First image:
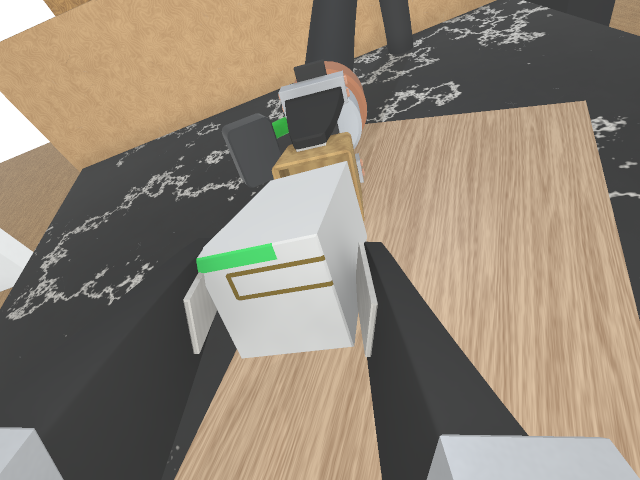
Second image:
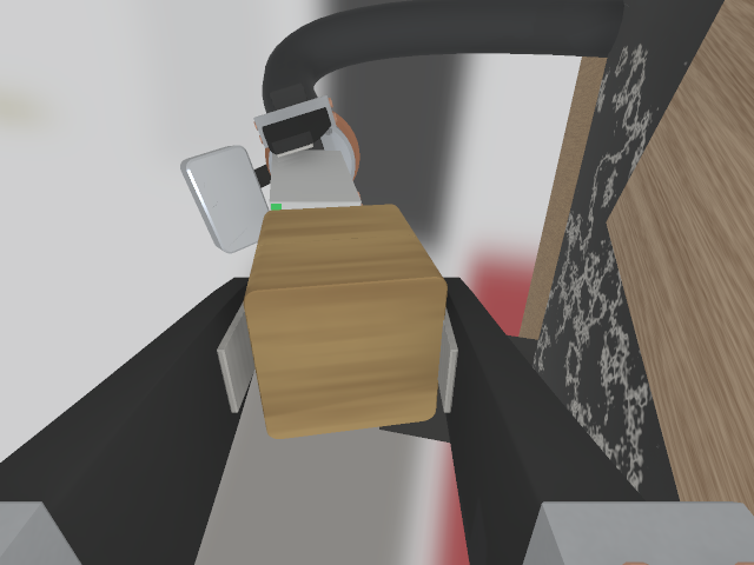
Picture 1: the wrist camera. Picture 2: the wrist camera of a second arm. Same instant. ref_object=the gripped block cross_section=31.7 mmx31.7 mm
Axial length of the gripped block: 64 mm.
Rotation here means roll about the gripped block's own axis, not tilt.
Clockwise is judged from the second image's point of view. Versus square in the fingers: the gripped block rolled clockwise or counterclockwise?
clockwise
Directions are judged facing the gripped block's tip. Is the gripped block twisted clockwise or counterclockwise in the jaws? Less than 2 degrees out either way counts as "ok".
clockwise
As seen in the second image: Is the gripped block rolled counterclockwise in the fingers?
no
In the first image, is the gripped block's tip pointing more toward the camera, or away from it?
away
